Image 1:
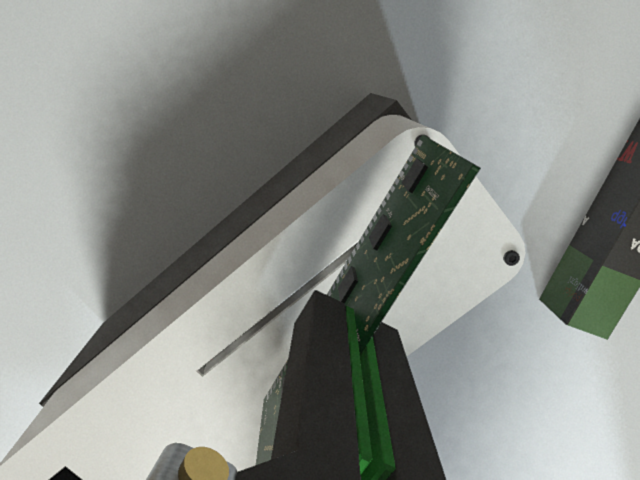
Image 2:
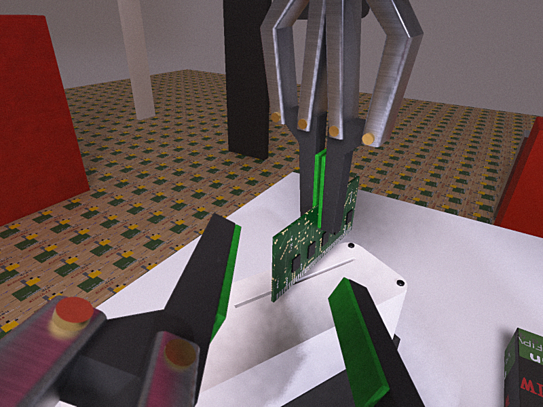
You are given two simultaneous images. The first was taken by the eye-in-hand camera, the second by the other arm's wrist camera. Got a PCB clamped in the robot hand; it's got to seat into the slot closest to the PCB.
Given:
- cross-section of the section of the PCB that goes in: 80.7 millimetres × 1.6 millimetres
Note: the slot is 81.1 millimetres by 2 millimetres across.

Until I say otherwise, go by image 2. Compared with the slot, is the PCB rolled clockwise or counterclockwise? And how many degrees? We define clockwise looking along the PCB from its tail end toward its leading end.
21° counterclockwise
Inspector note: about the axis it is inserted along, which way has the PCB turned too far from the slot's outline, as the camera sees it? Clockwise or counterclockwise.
counterclockwise
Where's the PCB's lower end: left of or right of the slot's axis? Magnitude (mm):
8 mm right
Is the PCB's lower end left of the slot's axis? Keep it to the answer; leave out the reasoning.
no
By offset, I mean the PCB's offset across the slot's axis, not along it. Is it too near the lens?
No
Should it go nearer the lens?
Yes
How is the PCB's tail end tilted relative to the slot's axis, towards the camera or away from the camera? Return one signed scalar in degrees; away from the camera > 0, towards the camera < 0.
-1
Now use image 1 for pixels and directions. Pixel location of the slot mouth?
x=307, y=287
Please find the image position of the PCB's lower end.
x=339, y=278
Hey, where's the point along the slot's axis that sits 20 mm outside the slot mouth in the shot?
x=308, y=320
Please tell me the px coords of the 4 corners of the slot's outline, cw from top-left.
x=201, y=367, x=419, y=192, x=424, y=198, x=206, y=372
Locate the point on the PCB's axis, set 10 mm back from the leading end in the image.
x=342, y=295
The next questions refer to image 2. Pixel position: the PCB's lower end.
x=316, y=260
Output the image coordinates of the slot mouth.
x=300, y=280
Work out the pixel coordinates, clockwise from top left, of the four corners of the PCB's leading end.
x=273, y=299, x=347, y=230, x=350, y=231, x=276, y=300
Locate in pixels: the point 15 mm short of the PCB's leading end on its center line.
x=319, y=239
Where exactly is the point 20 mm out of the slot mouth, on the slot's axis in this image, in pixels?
x=303, y=251
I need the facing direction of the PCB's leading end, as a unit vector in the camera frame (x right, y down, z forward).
[-0.01, 0.87, 0.50]
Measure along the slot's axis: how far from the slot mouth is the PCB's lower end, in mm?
10 mm
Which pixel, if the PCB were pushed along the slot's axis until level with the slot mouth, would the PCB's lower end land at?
x=315, y=274
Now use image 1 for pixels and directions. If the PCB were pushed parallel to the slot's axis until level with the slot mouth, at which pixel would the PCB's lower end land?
x=336, y=264
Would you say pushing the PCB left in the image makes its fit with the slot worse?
No
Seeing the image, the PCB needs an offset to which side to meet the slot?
The left
